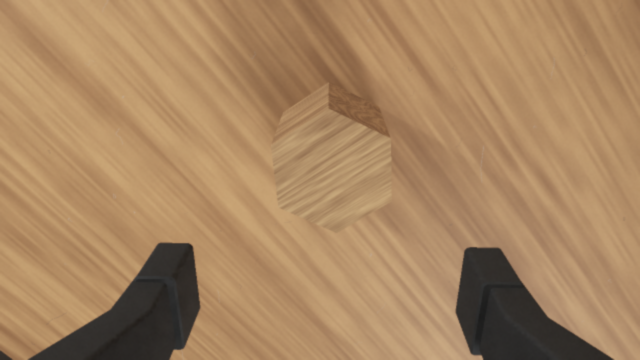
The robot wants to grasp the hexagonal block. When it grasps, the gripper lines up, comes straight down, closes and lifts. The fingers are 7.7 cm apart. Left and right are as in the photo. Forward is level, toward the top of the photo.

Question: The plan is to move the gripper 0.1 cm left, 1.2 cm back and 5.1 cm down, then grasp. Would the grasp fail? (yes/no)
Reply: yes

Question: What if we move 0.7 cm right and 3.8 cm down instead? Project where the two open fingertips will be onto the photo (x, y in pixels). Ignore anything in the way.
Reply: (241, 217) and (451, 220)

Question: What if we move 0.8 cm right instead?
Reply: (224, 277) and (486, 281)

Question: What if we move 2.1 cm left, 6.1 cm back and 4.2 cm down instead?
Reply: (190, 338) and (369, 342)

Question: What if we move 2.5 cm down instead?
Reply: (216, 234) and (440, 238)
